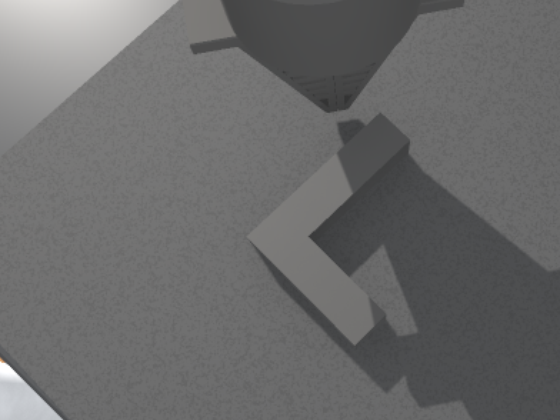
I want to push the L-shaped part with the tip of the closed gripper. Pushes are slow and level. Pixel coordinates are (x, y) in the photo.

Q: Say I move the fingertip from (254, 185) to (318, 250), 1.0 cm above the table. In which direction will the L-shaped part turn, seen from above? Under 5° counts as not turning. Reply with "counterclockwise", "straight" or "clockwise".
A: counterclockwise
